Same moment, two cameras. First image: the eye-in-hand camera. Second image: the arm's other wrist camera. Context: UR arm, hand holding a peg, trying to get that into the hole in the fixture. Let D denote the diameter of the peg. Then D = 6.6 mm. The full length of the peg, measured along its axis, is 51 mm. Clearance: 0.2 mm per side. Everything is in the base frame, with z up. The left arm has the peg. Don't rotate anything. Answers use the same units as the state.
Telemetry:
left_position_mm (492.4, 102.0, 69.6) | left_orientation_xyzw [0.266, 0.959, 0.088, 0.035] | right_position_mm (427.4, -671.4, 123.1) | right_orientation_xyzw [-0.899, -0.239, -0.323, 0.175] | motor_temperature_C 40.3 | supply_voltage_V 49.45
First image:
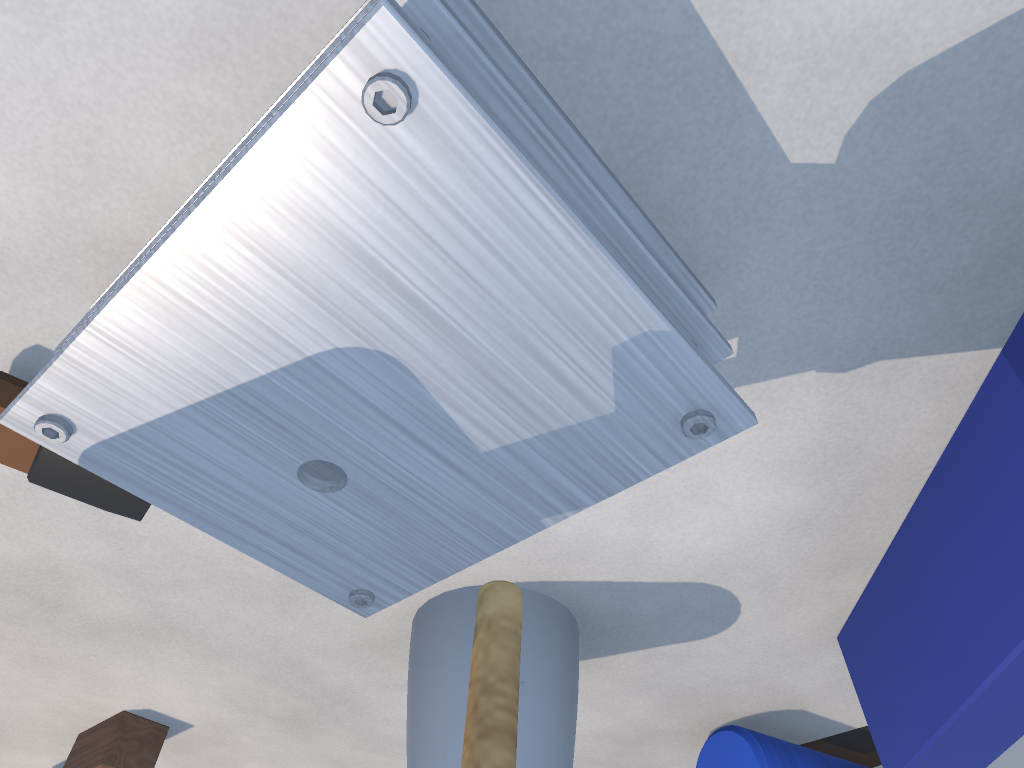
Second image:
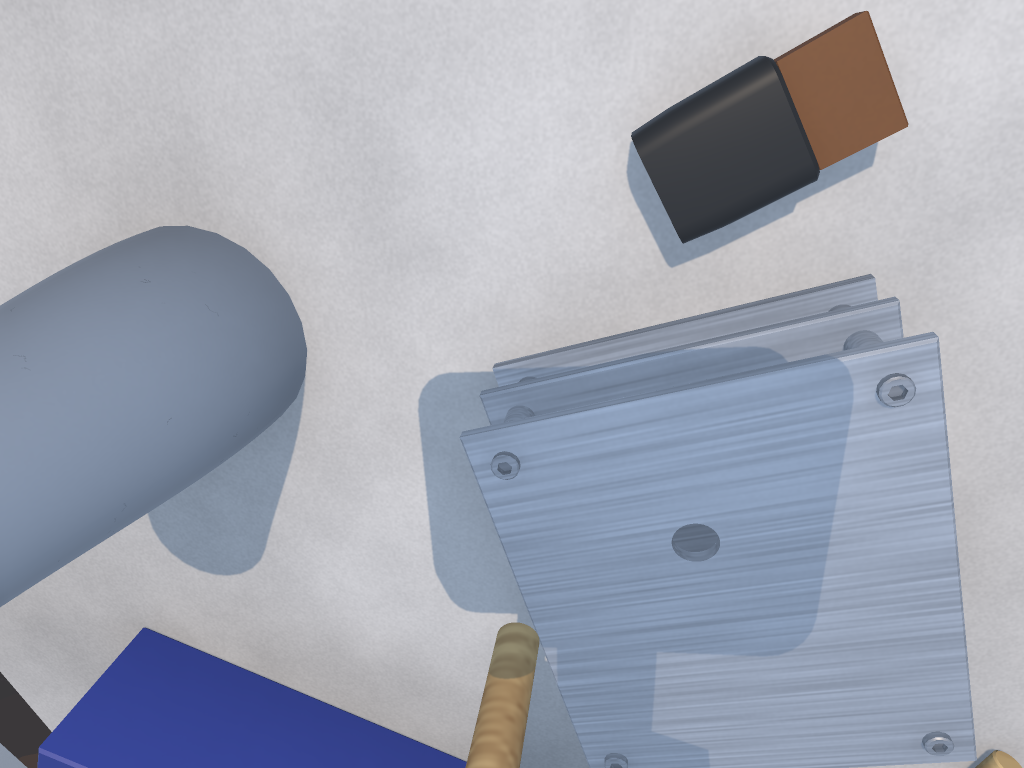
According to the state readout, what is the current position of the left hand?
(492.4, 102.0, 69.6)

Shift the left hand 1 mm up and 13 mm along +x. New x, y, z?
(505.4, 102.0, 70.6)
